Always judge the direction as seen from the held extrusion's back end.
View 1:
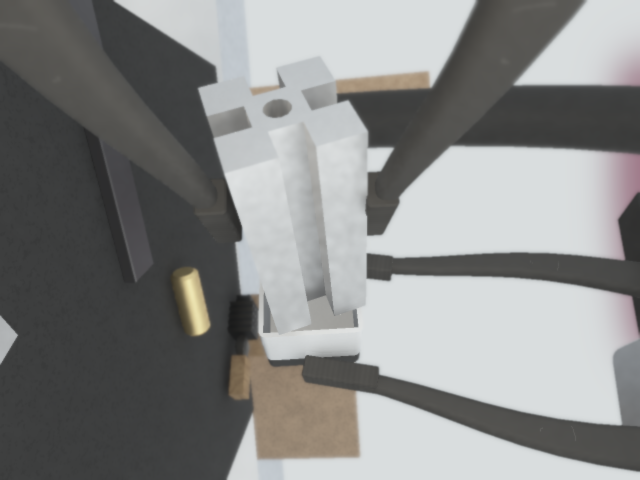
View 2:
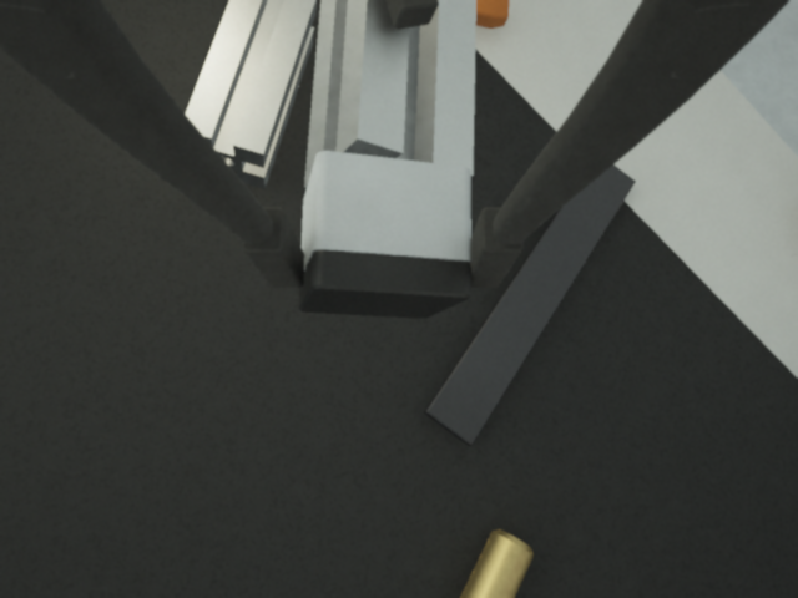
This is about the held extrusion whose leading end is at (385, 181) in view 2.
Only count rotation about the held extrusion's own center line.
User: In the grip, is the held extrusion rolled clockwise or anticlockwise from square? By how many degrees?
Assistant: 16 degrees anticlockwise
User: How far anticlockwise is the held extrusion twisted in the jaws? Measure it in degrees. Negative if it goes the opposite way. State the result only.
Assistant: 16
